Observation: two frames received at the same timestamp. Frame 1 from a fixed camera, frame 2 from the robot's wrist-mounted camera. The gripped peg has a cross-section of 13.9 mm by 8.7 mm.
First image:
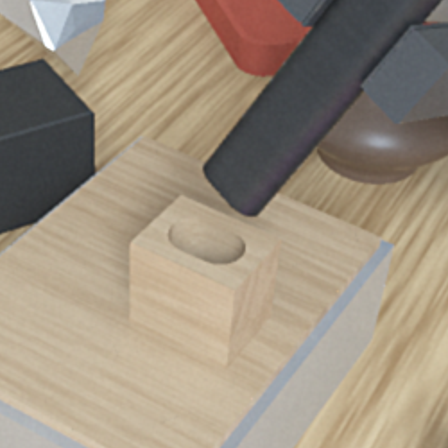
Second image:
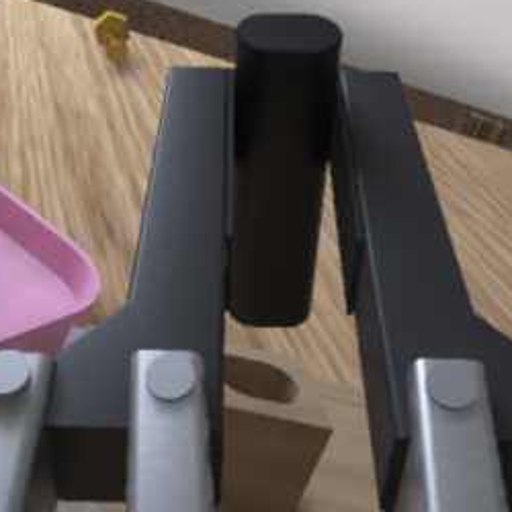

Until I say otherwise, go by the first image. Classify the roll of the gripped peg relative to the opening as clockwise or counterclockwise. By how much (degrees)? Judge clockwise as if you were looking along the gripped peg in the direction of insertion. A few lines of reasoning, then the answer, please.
Across its lower end, its midline runs from (206, 163) to (254, 217)
Matched to the opening, that would run from (203, 164) to (257, 216)
So it's rolled about 9° clockwise
=> clockwise, 9°

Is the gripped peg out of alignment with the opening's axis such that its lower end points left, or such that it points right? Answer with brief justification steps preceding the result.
Lower end at (230, 190)
30 mm back along its center line: (330, 69)
If it were straight, that would be at (243, 46)
The difference has a component of 89.3 px right
At about 5.99 px/mm, that's 89.3 / 5.99 = 14.9 mm
Its rear end leans asin(14.9 / 30) = 30° that way, so its lower end points left
=> left

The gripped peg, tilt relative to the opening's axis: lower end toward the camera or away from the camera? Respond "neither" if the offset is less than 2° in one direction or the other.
toward

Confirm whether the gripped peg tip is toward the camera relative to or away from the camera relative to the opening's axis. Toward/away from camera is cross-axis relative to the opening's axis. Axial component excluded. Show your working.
The first image: lower end at (230, 190), opening at (206, 240)
The second image: lower end at (268, 306), opening at (257, 378)
Let g be the gap along the axis, d the offset away from the first image's camera, and s the offset to the right in the first image
s ≈ 3.7 mm
In the first image it looks 9.5 mm out along the axis: 0.76 g + 0.65 d - 0.01 s = 9.5
In the second image it looks 10.8 mm out along the axis: 0.87 g - 0.27 d - 0.42 s = 10.8
Solving: g = 13.8 mm, d = -1.4 mm
=> toward
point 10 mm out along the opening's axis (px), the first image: (209, 200)
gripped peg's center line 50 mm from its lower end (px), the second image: (286, 63)
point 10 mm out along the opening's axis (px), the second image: (280, 329)
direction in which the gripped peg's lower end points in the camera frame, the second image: [-0.01, 0.82, 0.57]
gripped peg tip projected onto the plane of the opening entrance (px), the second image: (237, 376)
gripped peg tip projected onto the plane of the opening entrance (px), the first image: (225, 247)

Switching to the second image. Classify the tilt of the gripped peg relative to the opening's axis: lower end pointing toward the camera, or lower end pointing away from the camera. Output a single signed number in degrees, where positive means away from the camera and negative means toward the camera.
28

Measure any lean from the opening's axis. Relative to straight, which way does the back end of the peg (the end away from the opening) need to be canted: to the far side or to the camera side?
Far side
